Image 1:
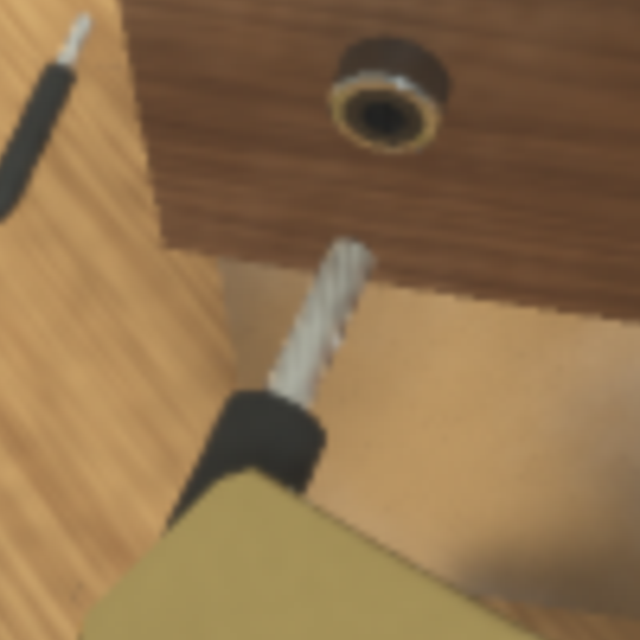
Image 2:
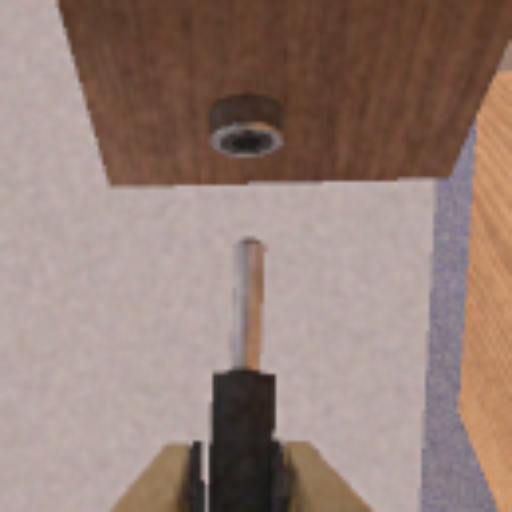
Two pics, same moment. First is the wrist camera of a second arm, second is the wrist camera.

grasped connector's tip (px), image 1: (354, 251)
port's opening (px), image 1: (383, 117)
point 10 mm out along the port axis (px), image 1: (359, 205)
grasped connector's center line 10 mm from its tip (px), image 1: (312, 343)
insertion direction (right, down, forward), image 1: [0.15, -0.74, 0.65]
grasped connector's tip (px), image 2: (250, 241)
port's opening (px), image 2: (247, 142)
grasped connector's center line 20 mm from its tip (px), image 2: (244, 390)
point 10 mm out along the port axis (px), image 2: (248, 209)
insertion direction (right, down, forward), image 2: [-0.01, -0.95, 0.32]
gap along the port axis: 15 mm
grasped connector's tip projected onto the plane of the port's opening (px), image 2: (247, 140)
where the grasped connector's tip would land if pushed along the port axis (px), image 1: (389, 118)
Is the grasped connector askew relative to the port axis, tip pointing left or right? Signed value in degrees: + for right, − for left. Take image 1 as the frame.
+8
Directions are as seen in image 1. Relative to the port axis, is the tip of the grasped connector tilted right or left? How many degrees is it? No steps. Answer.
8 degrees right
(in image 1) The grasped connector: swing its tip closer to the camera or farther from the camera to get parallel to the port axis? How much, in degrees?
2 degrees closer
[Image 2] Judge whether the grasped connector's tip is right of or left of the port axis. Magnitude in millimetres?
0 mm
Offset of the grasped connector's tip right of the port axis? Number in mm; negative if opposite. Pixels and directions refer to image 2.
0
